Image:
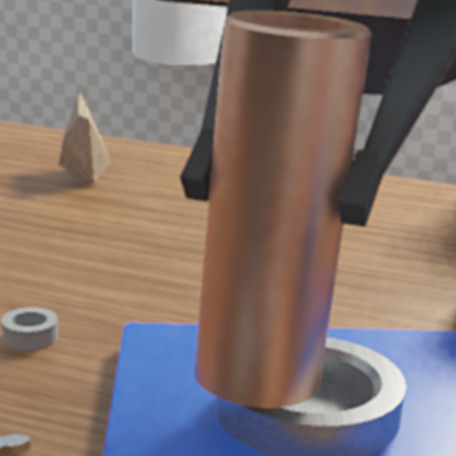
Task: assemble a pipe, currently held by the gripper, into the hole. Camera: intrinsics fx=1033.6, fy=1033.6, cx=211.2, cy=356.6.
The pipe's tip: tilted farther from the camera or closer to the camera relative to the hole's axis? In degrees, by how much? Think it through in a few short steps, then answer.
If it were straight, the pipe would be seen about 61° from end-on
It's seen about 64° from end-on
Its top leans 64 - 61 = 3° farther from the camera, so its tip points closer to the camera
So: 3 degrees closer

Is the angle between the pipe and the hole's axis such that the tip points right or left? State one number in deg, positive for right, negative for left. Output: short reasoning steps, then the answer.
Tip at (256, 377)
50 mm back along its center line: (278, 194)
If it were straight, that would be at (267, 196)
The difference has a component of 10.2 px right
At about 4.12 px/mm, that's 10.2 / 4.12 = 2.5 mm
Its top leans asin(2.5 / 50) = 3° that way, so its tip points left
So: -3

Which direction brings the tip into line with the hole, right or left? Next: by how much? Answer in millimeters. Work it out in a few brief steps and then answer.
Tip at (256, 377), hole at (311, 376)
Gap along the axis ≈ 2.5 mm
Pushed straight in, it lands at (256, 385)
Its miss has a component of 53.8 px left
Scale that way ≈ 3.74 px/mm
Offset = 53.8 / 3.74 = 14.4 mm
So: 14.4 mm right

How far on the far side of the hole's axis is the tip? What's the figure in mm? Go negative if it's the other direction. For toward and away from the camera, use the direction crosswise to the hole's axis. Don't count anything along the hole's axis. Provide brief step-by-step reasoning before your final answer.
Tip at (256, 377), hole at (311, 376)
Gap along the axis ≈ 2.5 mm
Pushed straight in, it lands at (256, 385)
Its miss has a component of 12.7 px closer to the camera
Scale that way ≈ 1.79 px/mm
Offset = 12.7 / 1.79 = 7.1 mm
So: -7.1

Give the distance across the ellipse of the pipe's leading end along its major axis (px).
126

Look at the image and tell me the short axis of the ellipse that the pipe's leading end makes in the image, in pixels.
56

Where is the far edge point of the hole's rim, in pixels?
(311, 348)

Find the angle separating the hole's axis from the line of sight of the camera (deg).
62

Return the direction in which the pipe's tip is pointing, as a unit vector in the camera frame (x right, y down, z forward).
[-0.09, 0.90, 0.43]
